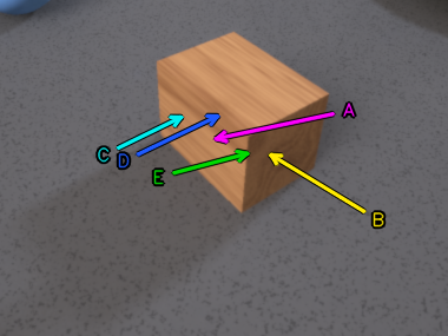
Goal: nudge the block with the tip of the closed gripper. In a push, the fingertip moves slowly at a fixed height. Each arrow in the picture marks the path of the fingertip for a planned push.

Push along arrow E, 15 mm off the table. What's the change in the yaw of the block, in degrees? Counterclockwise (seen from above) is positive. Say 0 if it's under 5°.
26
